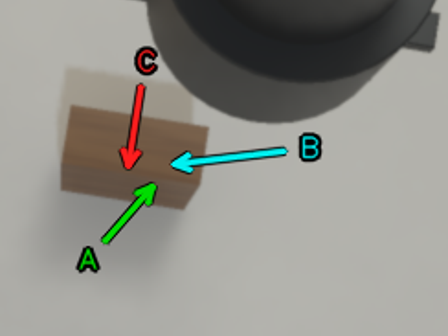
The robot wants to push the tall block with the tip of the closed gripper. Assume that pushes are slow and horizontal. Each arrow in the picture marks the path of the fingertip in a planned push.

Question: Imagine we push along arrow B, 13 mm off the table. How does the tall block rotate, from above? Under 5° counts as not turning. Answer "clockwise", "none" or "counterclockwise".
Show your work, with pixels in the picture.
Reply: The push goes from [284, 151] to [174, 164].
In the picture, it goes mostly left.
The center of mass is at [130, 160]. Projected to the push's height, it's at [127, 170].
The push's line passes through the center of mass.
Pushing left, through the center of mass, slides it with almost no turn.
Answer: none
